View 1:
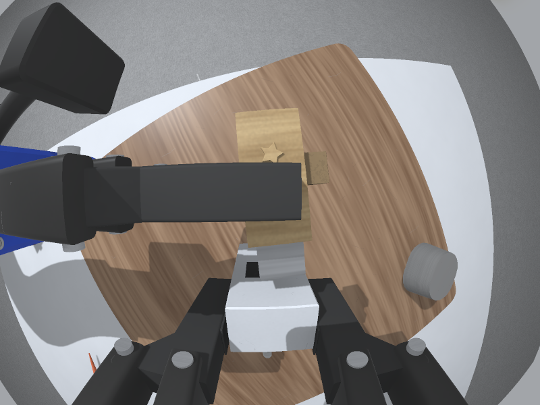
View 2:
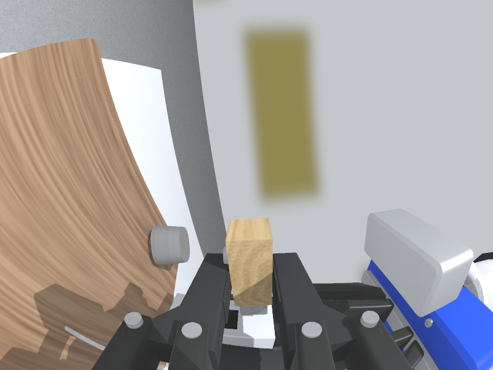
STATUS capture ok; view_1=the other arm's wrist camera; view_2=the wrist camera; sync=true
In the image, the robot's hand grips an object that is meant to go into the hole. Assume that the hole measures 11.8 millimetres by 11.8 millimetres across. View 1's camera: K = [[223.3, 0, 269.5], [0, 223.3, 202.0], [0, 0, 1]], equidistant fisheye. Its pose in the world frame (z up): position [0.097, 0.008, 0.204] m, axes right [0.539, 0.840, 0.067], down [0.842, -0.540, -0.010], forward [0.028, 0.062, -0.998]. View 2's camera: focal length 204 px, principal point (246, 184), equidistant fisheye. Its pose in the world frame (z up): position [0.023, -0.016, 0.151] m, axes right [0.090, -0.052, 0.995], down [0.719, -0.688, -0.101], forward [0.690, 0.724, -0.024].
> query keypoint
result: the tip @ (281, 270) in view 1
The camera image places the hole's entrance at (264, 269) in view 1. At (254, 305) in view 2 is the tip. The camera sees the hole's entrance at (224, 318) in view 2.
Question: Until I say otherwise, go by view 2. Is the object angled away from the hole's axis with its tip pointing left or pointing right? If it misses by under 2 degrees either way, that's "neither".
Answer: right
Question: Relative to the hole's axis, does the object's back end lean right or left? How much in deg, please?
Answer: 7 degrees left
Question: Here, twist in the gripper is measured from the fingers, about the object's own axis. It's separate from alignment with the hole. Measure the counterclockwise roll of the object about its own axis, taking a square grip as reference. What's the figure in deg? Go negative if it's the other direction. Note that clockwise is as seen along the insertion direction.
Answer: 0
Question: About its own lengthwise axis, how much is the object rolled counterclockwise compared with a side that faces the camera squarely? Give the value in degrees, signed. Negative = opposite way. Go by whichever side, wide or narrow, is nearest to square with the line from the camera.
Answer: -2
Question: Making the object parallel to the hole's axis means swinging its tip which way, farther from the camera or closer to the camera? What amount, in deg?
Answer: 5 degrees closer
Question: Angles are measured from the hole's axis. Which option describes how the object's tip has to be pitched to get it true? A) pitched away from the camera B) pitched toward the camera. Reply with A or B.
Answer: B
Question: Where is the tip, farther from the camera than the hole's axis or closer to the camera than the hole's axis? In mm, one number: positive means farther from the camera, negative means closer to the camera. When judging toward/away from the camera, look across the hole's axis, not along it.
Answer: +4
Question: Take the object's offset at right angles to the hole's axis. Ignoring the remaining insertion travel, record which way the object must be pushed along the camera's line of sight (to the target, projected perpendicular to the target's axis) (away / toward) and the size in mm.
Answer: Toward, 4 mm
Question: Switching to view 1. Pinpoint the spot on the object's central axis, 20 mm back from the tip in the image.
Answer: (273, 195)
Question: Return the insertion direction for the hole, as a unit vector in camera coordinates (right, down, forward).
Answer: [0.00, 0.99, 0.16]
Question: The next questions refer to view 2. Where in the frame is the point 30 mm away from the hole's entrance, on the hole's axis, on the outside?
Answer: (225, 265)
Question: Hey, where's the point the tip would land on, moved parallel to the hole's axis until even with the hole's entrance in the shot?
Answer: (252, 313)
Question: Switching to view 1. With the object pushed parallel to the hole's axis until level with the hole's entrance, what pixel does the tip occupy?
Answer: (280, 288)
